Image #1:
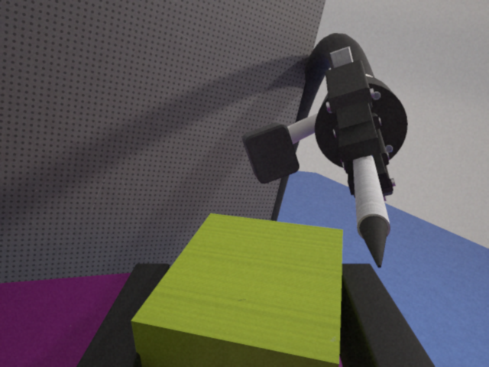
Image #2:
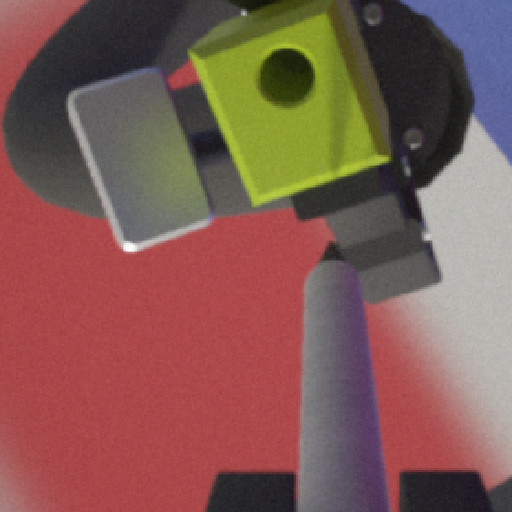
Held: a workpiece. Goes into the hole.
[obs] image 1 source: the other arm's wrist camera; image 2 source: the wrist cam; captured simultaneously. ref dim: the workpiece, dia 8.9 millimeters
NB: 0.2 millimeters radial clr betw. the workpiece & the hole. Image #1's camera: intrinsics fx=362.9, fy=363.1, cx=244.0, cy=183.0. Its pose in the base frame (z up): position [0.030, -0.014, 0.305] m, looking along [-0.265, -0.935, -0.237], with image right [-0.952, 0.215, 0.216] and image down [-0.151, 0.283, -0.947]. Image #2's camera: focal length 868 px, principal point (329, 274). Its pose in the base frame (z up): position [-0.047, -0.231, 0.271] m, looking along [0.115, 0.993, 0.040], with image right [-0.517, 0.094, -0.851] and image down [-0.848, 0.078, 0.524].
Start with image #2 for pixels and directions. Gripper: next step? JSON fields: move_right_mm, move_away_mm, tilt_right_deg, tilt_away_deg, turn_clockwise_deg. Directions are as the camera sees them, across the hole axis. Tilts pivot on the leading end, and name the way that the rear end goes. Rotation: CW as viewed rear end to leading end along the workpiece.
{"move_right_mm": -13.8, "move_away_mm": -25.8, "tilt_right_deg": -3, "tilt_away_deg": 2, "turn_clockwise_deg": 0}
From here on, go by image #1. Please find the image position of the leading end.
(379, 266)
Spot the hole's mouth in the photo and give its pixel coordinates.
(252, 266)
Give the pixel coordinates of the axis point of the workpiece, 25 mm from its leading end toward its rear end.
(372, 220)
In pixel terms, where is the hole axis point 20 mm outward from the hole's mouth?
(268, 226)
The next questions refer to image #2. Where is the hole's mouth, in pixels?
(286, 76)
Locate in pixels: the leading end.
(331, 242)
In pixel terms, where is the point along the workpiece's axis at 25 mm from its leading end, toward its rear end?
(334, 300)
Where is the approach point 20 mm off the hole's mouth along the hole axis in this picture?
(274, 102)
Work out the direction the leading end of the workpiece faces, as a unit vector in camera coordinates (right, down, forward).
[-0.01, -0.38, 0.93]
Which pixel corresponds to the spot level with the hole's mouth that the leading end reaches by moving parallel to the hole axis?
(332, 234)
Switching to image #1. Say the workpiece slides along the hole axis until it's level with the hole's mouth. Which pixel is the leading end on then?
(380, 276)
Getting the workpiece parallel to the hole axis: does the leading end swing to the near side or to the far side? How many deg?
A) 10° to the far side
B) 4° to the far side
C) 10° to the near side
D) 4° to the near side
B
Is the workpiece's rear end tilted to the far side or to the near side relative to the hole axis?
Far side
